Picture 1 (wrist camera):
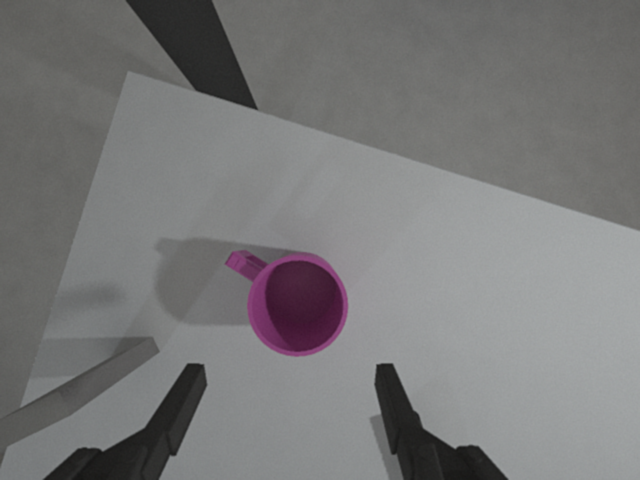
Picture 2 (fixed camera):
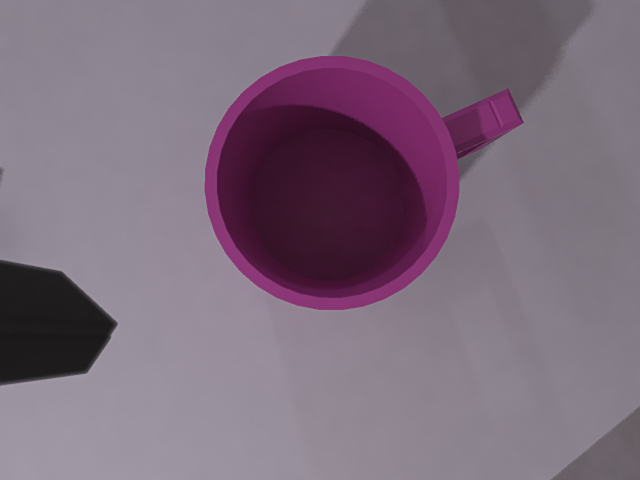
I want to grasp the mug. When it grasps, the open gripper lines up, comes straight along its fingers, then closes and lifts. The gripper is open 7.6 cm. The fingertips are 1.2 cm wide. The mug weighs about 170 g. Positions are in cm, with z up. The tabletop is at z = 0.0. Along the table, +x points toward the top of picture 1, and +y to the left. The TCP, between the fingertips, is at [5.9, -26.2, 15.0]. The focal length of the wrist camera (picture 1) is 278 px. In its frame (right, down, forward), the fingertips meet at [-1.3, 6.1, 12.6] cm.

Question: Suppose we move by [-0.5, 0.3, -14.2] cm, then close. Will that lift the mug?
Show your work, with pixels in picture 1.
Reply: Open fingertips: [260, 309] and [339, 309]
Their height above the table: 0.8 cm
Way in: clear.
The fingers overlap it by 6.7 cm from their tips.
Width at the pads: 6.5 cm
Once gripped, the pads press on it about 20° from head-on.
Weight: about 170 g
Center of mass: [294, 290]
The pads can hold that.
Answer: Yes.
